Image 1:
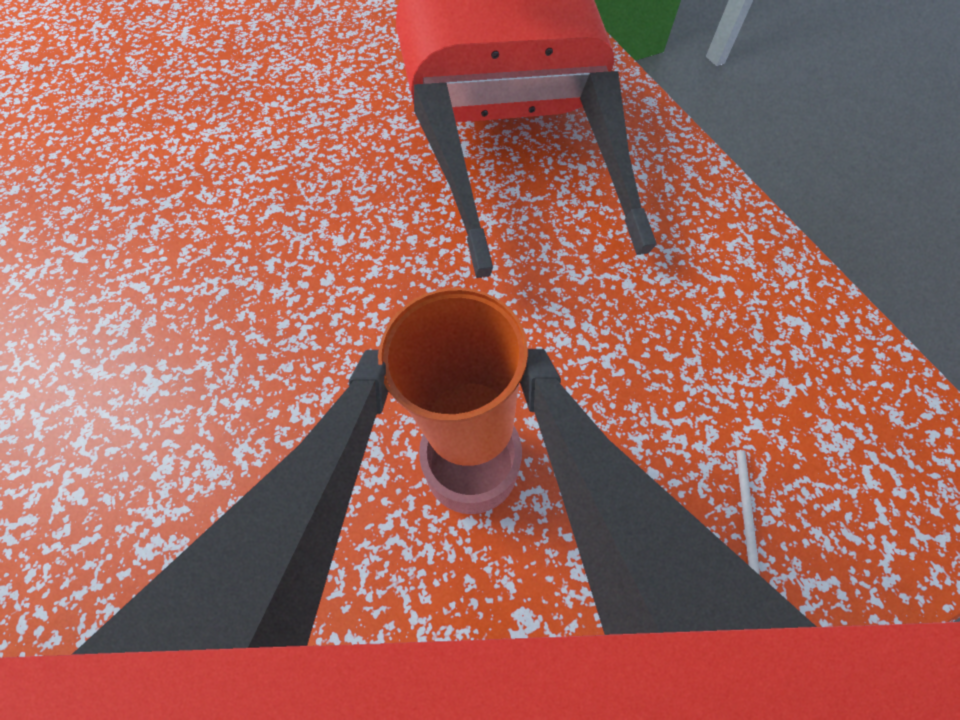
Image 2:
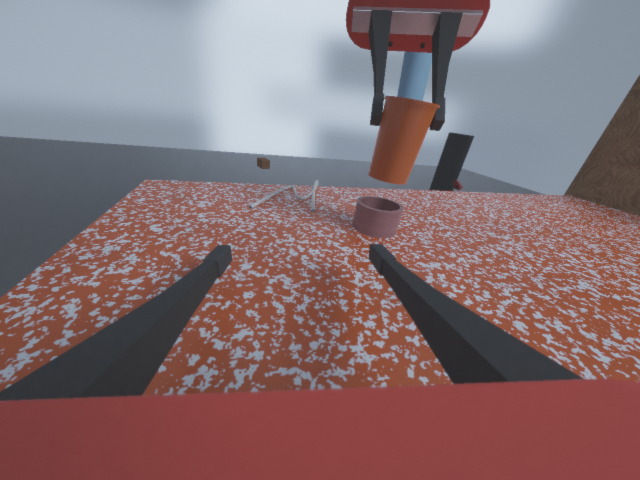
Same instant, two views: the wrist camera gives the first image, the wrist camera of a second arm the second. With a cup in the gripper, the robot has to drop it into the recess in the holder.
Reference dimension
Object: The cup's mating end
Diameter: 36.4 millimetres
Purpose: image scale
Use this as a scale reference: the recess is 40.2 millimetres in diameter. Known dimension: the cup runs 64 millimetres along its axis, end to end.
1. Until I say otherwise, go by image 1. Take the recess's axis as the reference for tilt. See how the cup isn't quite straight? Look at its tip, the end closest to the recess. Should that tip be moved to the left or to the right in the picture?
Left
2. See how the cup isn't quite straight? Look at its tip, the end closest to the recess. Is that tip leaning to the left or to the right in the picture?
Right
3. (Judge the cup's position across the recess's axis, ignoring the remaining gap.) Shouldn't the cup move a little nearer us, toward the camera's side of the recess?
Yes
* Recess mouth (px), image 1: [470, 450]
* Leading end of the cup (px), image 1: [469, 422]
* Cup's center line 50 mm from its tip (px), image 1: [457, 369]
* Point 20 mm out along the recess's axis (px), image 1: [469, 436]
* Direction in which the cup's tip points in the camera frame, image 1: [0.06, 0.45, 0.89]
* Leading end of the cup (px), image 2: [386, 178]
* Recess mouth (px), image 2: [380, 203]
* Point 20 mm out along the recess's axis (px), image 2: [384, 183]
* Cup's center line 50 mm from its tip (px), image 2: [405, 119]
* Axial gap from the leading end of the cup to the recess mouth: 26 mm
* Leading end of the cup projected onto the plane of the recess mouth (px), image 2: [380, 204]
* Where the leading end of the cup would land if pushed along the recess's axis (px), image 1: [470, 441]
